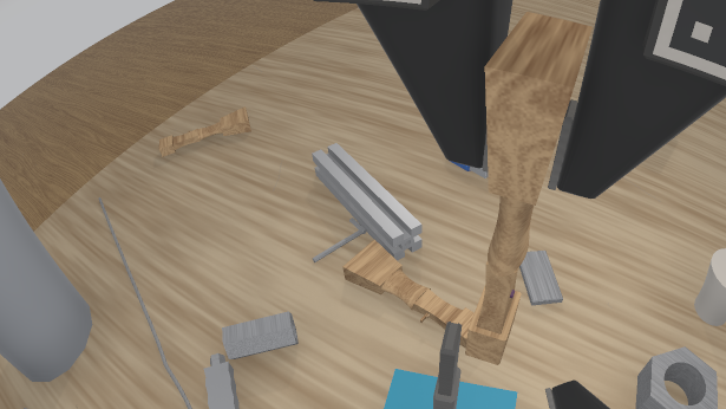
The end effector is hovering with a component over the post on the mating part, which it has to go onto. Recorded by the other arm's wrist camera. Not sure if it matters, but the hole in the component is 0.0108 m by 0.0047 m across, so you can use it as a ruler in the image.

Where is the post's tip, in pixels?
(451, 336)

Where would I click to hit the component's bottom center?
(490, 337)

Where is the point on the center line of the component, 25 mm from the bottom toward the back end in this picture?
(502, 280)

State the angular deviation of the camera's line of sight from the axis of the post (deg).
32°

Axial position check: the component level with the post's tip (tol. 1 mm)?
yes

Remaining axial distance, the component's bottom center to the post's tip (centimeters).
0.02 cm

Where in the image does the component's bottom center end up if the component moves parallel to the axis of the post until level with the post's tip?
(490, 337)

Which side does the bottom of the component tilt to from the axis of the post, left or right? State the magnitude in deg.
0°

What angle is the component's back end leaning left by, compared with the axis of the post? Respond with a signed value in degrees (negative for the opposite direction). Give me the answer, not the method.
0

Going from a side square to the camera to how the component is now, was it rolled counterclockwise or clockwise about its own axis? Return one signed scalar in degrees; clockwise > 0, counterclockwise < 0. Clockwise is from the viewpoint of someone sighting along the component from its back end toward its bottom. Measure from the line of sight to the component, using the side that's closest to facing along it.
6

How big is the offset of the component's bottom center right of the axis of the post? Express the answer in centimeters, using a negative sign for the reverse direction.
1.05

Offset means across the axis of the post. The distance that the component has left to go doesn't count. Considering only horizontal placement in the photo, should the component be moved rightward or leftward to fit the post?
It should be moved leftward.

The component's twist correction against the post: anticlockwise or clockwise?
The twist correction is anticlockwise.

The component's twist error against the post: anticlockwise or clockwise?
The twist error is clockwise.

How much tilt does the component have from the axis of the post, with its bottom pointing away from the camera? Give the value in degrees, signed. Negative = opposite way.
0

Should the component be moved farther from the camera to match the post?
No

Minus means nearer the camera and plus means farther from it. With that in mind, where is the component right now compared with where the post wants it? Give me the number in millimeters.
+1.6 mm

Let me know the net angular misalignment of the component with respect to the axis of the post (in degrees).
0°
